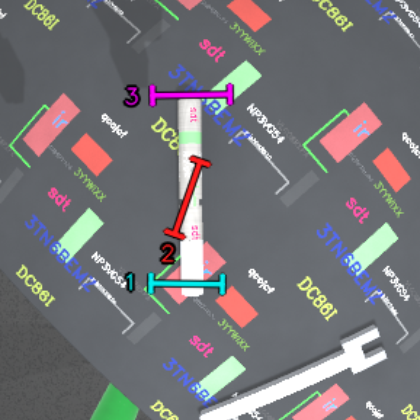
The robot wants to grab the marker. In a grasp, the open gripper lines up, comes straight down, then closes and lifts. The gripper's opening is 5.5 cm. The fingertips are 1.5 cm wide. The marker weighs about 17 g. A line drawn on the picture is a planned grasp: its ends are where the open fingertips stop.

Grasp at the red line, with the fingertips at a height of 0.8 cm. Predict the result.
A finger hits the marker on the way in.
